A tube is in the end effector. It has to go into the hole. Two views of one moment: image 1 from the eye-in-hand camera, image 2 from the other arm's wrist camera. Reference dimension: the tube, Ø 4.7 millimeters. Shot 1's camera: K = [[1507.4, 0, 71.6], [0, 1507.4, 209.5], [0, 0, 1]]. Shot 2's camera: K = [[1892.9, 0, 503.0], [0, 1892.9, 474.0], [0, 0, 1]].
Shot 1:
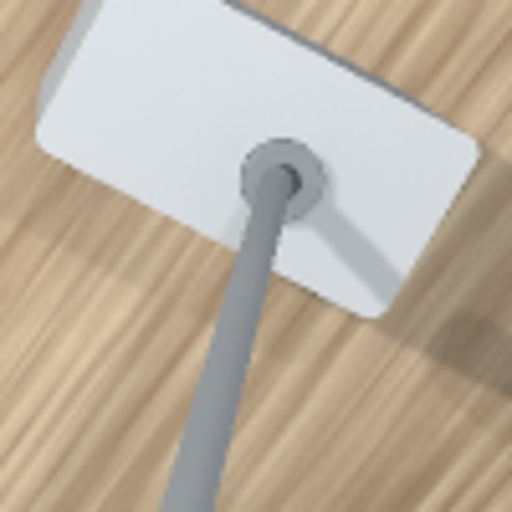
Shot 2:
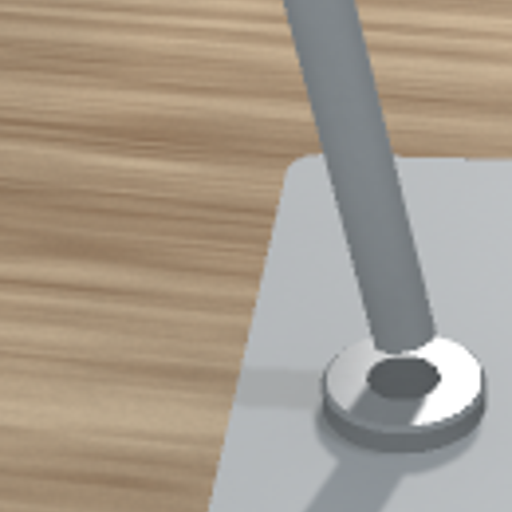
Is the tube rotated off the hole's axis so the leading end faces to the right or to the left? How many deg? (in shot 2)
Right, 12 degrees

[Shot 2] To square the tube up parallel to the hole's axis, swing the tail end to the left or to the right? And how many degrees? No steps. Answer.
Right, 12 degrees

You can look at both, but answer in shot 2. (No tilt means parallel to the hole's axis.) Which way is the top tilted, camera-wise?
Away from the camera.

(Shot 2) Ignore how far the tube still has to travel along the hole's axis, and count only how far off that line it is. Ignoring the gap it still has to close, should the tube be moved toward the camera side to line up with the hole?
Yes
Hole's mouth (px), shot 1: x=283, y=182
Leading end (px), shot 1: x=276, y=181
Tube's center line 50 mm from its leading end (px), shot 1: x=237, y=325
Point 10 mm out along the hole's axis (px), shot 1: x=293, y=197
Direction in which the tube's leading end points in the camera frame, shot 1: [0.21, -0.35, 0.91]
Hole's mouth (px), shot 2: x=403, y=377
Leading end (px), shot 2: x=405, y=338
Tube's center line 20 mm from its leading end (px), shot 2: x=339, y=82
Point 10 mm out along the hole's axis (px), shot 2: x=401, y=264
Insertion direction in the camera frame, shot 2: [-0.02, 0.77, 0.64]
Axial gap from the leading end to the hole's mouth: 2.5 mm
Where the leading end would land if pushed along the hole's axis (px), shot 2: x=405, y=365
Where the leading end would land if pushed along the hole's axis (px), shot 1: x=274, y=177
